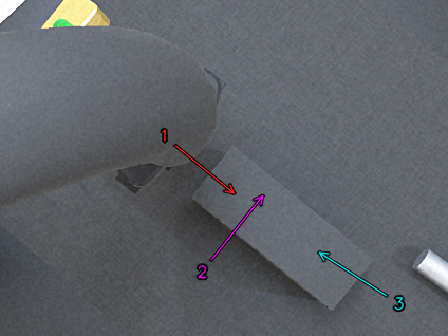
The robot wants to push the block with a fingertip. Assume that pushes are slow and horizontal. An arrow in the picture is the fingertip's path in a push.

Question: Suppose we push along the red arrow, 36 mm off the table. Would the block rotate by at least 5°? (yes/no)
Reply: no

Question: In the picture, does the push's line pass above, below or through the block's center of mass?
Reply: Through it

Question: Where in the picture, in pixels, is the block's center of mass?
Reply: (277, 227)

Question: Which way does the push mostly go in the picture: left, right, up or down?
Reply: right

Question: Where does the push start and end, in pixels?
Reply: From (175, 145) to (233, 193)
